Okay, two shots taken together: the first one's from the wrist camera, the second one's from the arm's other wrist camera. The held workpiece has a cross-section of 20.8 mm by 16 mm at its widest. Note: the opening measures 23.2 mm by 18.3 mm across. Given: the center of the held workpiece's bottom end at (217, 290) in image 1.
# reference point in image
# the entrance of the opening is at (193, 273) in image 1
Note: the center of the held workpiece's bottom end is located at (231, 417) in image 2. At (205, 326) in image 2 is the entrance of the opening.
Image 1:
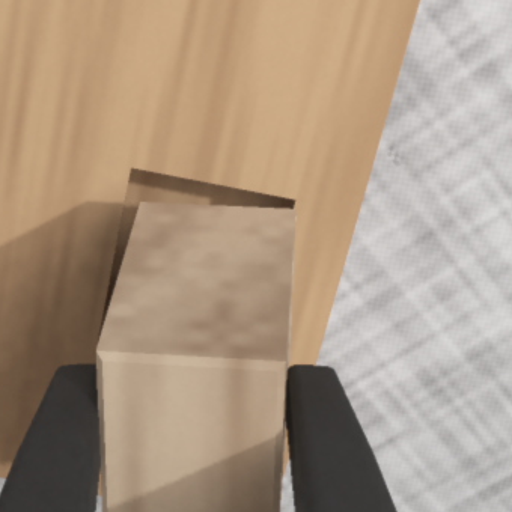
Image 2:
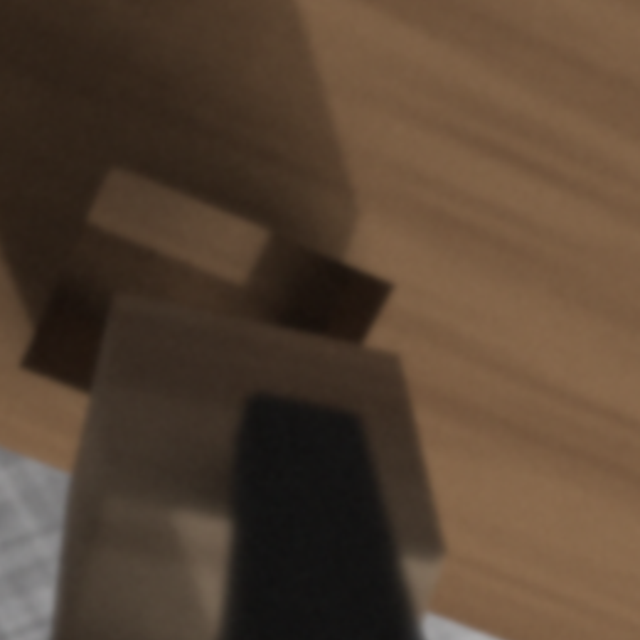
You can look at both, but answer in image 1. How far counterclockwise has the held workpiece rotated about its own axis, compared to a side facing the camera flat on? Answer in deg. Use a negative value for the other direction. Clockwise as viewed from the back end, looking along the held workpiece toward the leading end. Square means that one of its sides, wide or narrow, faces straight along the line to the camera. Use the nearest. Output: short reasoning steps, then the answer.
Across its leading end, its midline runs from (148, 286) to (286, 293)
Square to the camera, that would run from (148, 278) to (285, 301)
So it's rolled about 7° counterclockwise
=> 7

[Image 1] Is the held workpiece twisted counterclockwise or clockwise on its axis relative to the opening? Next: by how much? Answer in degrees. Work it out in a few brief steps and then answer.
Across its leading end, its midline runs from (148, 286) to (286, 293)
Matched to the opening, that would run from (149, 275) to (285, 304)
So it's rolled about 11° counterclockwise
=> counterclockwise, 11°

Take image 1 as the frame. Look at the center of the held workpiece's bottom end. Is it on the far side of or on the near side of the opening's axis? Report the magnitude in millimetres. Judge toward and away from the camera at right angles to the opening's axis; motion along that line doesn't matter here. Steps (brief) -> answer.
Image 1: leading end at (217, 290), opening at (193, 273)
Image 2: leading end at (231, 417), opening at (205, 326)
Let g be the gap along the axis, d the offset away from image 1's camera, and s the offset to the right in image 1
s ≈ 2.7 mm
In image 1 it looks 1.5 mm out along the axis: 0.51 g + 0.86 d - 0.02 s = 1.5
In image 2 it looks 6.6 mm out along the axis: 0.45 g - 0.24 d + 0.86 s = 6.6
Solving: g = 8.0 mm, d = -2.9 mm
=> near side, 2.9 mm
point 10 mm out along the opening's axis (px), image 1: (189, 321)
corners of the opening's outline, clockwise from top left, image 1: (130, 167), (296, 199), (251, 371), (97, 342)
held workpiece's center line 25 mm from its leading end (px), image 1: (194, 431)
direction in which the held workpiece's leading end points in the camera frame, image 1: [0.10, -0.46, 0.88]
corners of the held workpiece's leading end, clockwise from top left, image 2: (122, 298), (388, 355), (335, 531), (78, 478)
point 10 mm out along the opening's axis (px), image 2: (204, 389)
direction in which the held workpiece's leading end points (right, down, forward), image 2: [-0.03, -0.39, 0.92]
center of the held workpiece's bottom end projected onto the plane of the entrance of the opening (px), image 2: (231, 366)
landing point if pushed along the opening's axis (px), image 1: (219, 253)

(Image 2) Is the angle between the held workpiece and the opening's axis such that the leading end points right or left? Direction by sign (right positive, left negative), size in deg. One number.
-1

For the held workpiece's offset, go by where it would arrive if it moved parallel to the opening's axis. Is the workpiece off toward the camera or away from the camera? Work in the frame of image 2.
away from the camera

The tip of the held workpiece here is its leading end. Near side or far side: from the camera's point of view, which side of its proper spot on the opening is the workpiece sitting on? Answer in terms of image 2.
Far side
